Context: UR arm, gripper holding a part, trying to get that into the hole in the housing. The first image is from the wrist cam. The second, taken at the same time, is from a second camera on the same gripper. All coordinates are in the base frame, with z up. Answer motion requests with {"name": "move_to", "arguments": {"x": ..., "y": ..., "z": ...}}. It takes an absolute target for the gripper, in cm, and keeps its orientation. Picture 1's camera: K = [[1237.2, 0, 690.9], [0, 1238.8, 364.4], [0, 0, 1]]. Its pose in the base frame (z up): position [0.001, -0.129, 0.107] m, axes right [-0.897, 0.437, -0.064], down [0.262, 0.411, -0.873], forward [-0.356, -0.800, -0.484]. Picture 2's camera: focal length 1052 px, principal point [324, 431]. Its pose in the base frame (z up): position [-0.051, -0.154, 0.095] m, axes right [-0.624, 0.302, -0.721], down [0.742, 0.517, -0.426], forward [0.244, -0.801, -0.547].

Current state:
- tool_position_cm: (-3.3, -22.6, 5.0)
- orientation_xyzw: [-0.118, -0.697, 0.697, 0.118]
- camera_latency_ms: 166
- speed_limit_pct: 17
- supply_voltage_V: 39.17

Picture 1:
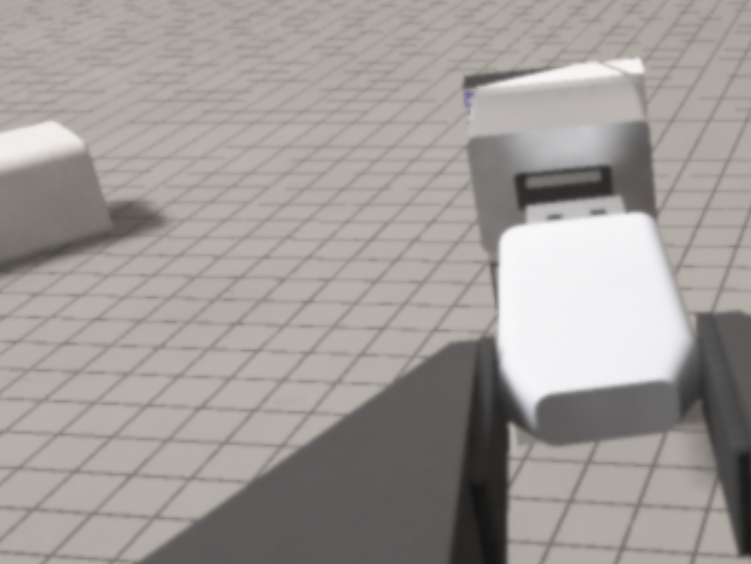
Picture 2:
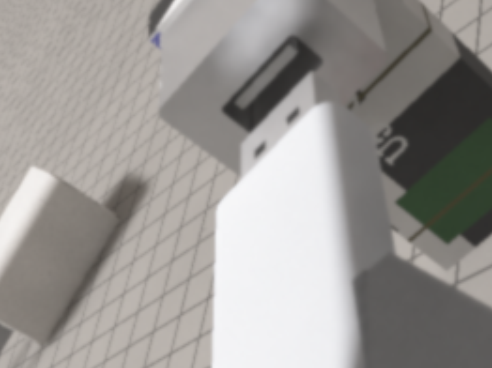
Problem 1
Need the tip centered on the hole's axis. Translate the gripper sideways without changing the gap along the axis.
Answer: {"name": "move_to", "arguments": {"x": -3.2, "y": -22.6, "z": 5.1}}
